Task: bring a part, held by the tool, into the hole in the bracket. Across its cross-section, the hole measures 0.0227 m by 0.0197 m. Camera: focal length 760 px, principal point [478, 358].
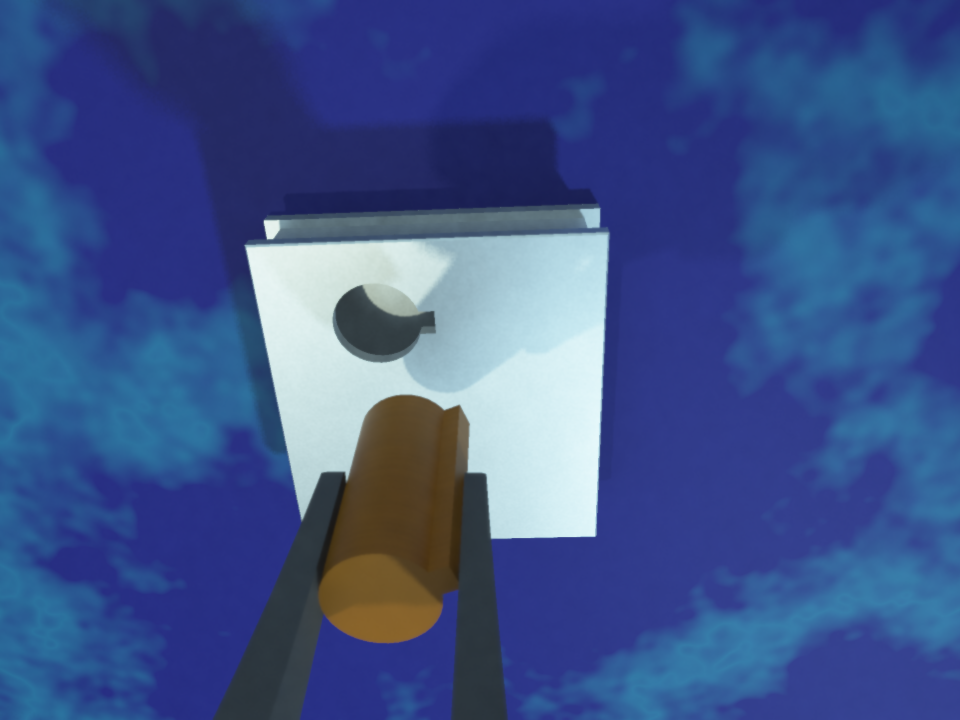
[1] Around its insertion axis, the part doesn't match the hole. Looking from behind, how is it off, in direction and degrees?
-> Counter-clockwise by 21°

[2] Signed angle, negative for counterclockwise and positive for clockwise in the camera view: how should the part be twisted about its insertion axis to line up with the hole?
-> 21°

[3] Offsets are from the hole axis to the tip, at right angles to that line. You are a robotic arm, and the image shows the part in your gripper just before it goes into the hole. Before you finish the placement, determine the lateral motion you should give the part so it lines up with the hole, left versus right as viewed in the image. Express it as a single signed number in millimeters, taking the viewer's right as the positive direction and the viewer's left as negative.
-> -11.5 mm

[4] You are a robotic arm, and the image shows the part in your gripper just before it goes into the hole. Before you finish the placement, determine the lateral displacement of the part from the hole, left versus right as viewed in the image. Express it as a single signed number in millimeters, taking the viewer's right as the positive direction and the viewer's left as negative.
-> +11.5 mm

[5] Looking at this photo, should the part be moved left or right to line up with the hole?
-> It should be moved left.

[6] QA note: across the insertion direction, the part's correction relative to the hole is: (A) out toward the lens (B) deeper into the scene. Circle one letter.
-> A
